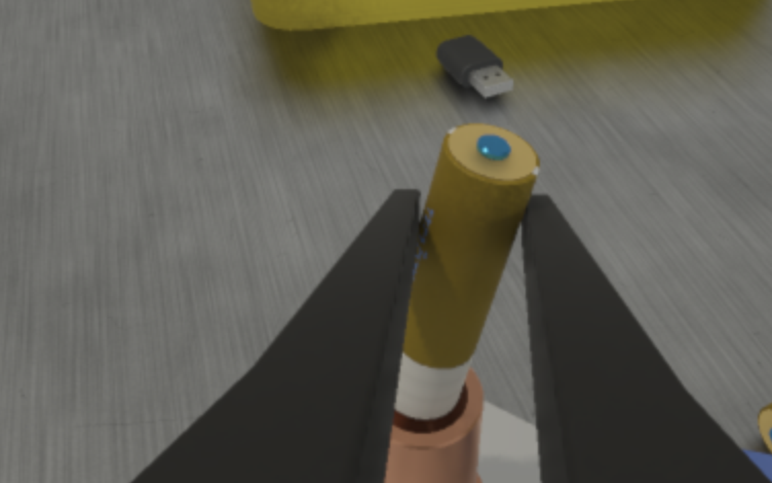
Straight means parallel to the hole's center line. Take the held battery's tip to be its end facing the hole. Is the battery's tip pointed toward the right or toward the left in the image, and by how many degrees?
Toward the left, 11.0°
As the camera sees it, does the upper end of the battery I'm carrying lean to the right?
Yes
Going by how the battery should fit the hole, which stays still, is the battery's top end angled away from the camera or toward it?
The top end is angled 1.7 degrees away from the camera.
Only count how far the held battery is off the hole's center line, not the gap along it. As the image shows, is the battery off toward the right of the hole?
No
